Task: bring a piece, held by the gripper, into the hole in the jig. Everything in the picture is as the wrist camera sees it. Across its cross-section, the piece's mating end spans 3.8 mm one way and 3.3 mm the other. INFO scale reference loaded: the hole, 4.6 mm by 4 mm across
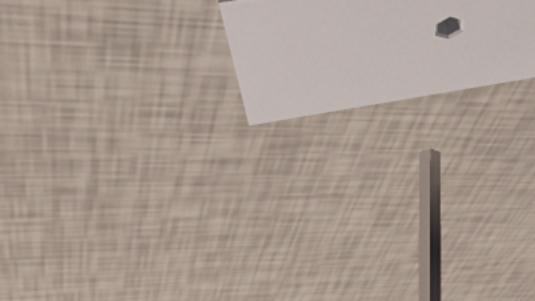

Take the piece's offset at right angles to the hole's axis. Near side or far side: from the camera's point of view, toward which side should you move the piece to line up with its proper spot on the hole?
Far side

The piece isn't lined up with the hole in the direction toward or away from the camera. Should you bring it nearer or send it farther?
Farther

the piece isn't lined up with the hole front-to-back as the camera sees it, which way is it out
forward, toward the camera

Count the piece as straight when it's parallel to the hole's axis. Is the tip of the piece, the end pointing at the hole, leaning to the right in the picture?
Yes

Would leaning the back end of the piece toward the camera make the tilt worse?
Yes

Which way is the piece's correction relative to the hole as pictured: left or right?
Right

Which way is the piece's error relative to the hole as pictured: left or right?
Left

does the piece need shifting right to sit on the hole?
yes
